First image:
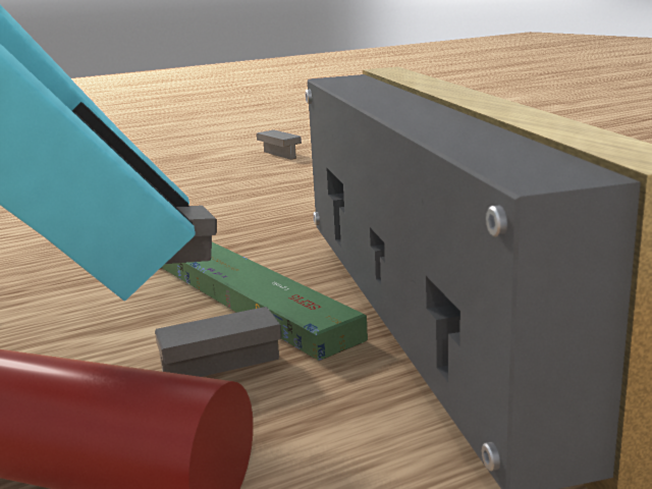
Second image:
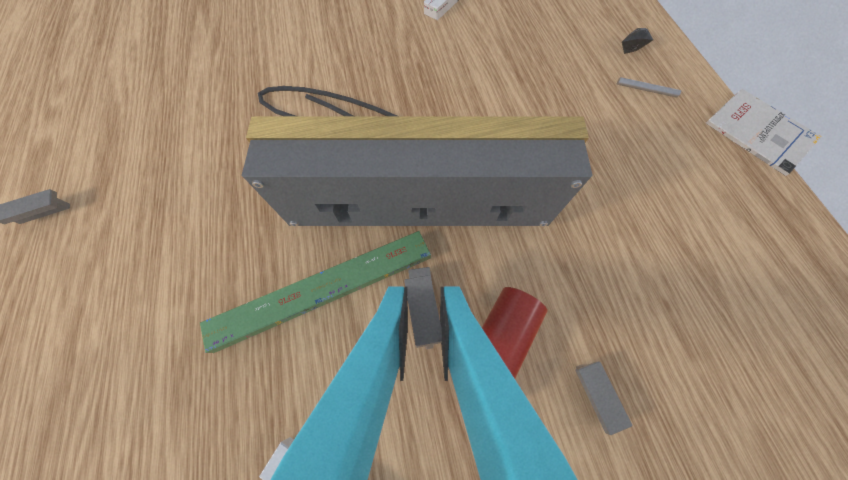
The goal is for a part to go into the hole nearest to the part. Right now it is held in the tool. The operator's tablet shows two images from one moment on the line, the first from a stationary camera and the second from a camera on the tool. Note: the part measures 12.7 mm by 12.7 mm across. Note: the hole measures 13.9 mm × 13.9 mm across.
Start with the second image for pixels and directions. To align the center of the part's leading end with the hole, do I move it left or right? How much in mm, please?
Right, 3.1 mm

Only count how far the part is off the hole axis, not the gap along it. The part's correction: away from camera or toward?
Away from the camera.

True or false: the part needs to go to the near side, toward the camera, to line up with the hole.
False

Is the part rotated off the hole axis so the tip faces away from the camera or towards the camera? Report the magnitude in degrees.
Away, 8°

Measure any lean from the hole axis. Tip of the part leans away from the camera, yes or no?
Yes

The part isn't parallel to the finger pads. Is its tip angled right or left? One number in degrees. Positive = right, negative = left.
-11

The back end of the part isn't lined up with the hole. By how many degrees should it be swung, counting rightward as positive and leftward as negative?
-11°

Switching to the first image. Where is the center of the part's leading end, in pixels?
[210, 235]

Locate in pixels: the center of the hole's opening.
[377, 258]

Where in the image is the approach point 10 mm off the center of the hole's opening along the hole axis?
[341, 263]

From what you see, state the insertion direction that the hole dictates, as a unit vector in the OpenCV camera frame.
[0.97, -0.13, 0.19]

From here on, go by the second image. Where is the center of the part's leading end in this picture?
[417, 281]

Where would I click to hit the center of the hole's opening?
[423, 213]

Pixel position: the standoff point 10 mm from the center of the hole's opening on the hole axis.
[423, 229]

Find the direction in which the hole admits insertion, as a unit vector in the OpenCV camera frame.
[0.00, -0.93, 0.38]

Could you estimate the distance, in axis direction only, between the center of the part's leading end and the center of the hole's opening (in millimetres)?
43.7 mm

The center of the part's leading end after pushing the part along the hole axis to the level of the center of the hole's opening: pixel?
[418, 204]

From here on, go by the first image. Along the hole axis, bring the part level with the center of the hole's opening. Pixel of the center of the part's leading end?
[373, 215]

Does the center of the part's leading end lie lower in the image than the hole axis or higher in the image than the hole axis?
Higher

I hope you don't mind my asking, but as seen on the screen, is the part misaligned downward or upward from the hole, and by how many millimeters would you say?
Upward, 11.7 mm
